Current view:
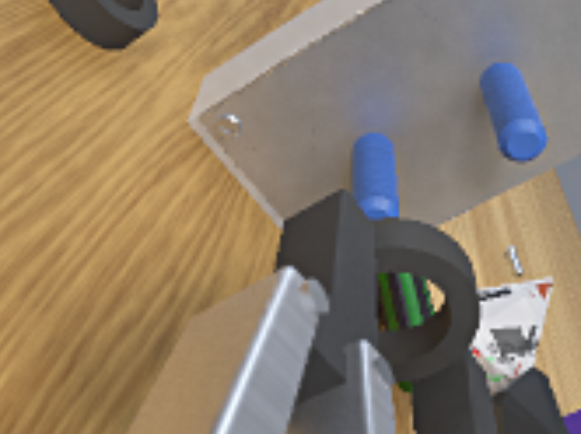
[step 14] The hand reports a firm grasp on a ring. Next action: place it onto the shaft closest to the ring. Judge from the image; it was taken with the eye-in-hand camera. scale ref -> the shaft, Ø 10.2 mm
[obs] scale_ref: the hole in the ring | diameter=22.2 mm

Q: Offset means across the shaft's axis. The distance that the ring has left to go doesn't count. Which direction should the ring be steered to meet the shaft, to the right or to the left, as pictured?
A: It should be steered to the left.
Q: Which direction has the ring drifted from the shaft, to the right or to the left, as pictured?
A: It has drifted to the right.
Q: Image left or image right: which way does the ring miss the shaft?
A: Image right
